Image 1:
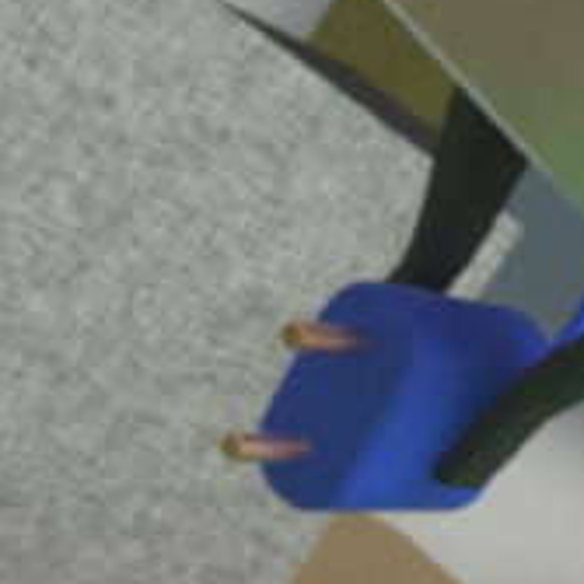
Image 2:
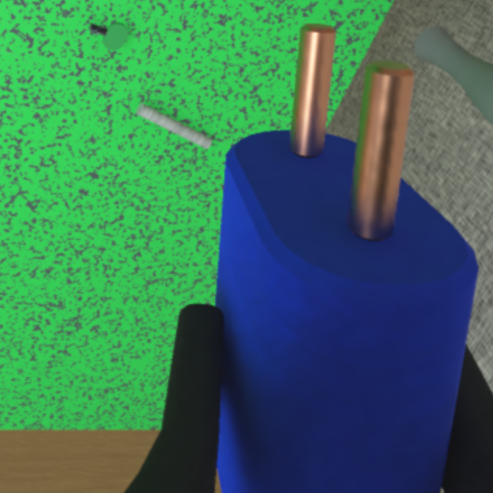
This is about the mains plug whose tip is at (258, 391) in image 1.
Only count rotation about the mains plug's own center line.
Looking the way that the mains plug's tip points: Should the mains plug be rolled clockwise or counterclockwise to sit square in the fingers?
Counterclockwise
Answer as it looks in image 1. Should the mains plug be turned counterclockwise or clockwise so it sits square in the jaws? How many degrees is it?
Clockwise, 12.3°
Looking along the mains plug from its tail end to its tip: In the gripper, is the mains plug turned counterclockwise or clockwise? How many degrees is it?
Clockwise, 12.3°
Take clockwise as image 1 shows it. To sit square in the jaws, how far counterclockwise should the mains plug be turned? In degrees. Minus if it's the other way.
-12.3
